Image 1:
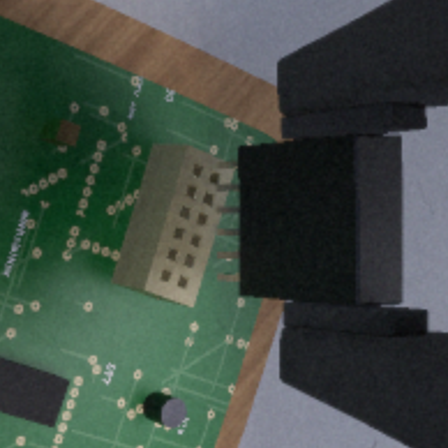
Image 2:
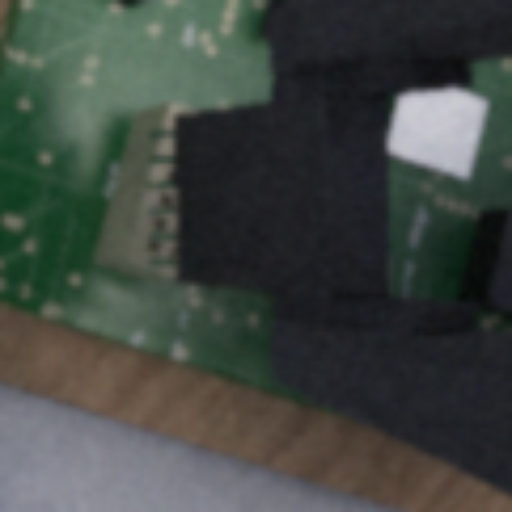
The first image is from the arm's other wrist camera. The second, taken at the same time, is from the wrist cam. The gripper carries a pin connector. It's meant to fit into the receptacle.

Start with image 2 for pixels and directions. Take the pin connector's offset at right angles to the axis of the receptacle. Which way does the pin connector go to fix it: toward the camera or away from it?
Away from the camera, 3 mm.

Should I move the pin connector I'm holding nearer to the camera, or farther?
I should move it farther.

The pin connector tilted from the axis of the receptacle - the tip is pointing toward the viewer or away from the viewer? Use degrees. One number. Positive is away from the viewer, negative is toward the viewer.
-3

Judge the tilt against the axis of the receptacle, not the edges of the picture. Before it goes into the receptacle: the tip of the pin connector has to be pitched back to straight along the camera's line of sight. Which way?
Away from the lens

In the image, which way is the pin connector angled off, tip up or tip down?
Tip up

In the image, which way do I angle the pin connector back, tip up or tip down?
Tip down

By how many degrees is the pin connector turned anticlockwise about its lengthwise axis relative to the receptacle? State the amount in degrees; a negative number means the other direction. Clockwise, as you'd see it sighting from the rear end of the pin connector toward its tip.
19

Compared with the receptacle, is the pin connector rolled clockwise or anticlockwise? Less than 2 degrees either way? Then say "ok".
Anticlockwise

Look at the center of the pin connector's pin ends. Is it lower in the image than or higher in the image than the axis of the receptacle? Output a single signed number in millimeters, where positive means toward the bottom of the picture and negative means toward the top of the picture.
0

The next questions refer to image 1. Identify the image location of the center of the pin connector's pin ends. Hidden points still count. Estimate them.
[228, 221]

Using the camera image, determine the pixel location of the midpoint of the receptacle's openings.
[191, 226]

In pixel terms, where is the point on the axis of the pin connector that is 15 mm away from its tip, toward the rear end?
[302, 220]

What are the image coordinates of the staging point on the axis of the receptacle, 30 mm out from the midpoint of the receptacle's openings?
[360, 247]

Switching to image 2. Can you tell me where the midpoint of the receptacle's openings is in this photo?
[181, 192]

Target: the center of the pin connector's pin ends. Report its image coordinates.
[163, 198]

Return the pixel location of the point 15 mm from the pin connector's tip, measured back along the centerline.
[254, 197]

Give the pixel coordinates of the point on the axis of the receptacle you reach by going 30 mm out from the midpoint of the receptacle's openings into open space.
[368, 164]

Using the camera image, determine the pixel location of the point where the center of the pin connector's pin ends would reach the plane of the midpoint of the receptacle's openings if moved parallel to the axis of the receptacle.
[150, 199]

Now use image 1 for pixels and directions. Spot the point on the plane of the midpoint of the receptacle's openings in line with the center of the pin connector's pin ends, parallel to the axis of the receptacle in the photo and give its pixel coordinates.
[215, 219]

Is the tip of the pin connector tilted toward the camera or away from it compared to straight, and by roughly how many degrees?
Away from the camera, 4°

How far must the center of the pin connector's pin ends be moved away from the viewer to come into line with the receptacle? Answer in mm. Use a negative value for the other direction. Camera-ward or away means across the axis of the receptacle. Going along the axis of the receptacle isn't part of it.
-3

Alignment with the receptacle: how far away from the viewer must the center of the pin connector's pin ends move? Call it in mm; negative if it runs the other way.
-3

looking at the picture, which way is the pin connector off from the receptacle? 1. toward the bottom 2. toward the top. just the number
2

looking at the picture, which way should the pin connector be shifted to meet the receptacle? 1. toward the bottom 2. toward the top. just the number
1
